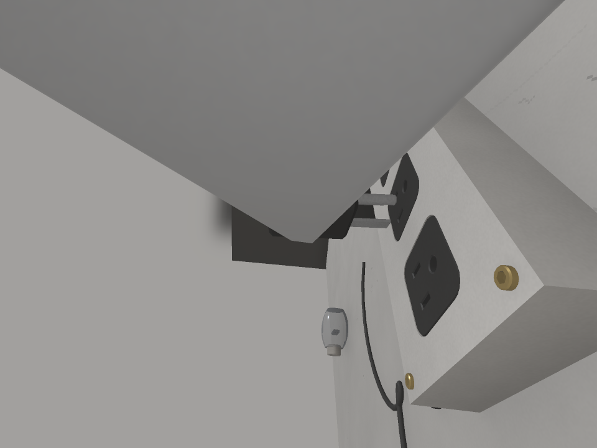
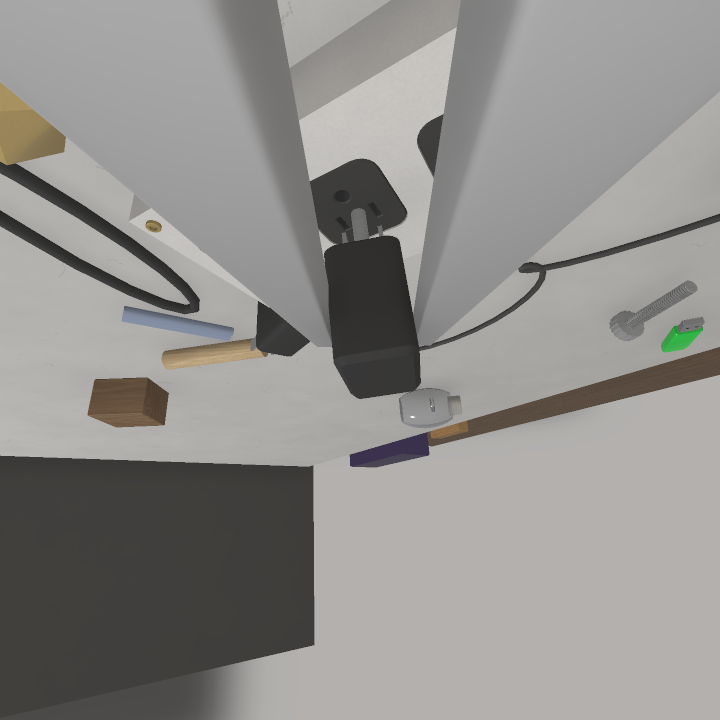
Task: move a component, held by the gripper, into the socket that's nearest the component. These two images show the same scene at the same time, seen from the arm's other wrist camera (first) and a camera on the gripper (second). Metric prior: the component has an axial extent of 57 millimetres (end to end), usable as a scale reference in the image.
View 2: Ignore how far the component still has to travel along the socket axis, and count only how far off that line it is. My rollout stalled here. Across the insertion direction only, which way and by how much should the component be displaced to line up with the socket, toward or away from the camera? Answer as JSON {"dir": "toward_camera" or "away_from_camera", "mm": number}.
{"dir": "toward_camera", "mm": 4.9}
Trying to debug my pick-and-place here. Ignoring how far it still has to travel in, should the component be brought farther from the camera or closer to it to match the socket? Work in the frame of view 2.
Closer
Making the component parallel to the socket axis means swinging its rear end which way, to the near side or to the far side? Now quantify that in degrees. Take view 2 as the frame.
Far side, 1 deg
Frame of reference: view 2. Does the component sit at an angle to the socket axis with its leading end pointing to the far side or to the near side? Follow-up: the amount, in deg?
Far side, 1 deg
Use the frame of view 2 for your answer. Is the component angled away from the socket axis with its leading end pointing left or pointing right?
Left
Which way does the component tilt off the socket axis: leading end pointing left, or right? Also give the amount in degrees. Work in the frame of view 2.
Left, 3 deg
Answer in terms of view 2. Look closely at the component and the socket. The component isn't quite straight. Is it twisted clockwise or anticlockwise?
clockwise
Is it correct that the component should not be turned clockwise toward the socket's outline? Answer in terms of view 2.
Yes
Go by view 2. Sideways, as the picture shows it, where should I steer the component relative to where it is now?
Further left
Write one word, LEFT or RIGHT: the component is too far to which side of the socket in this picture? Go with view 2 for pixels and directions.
RIGHT
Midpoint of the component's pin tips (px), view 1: [391, 206]
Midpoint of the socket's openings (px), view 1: [400, 197]
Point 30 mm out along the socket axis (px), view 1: [334, 192]
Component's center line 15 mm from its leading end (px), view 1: [358, 205]
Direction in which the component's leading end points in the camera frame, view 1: [1.00, 0.04, -0.01]
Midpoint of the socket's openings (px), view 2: [351, 208]
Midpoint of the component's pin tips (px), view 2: [360, 224]
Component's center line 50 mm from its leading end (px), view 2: [378, 356]
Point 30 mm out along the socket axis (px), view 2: [355, 285]
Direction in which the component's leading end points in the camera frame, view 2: [-0.11, -0.91, 0.40]
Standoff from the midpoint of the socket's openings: 2.9 mm
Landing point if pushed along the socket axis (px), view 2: [360, 217]
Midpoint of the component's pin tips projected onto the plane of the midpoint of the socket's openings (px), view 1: [397, 207]
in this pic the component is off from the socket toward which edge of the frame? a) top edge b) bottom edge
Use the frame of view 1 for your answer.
b
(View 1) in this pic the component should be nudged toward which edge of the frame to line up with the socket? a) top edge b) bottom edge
a
